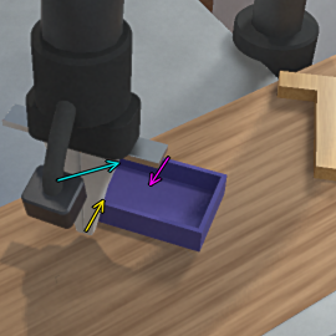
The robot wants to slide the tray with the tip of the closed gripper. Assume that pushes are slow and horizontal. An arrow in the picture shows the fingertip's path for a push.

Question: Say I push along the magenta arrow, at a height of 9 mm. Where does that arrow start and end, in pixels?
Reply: From (168, 157) to (150, 184)

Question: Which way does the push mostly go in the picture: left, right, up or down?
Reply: down

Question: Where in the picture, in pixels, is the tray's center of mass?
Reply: (145, 196)

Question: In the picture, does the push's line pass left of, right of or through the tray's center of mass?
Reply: Through it

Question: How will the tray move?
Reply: It slides along with almost no turn.
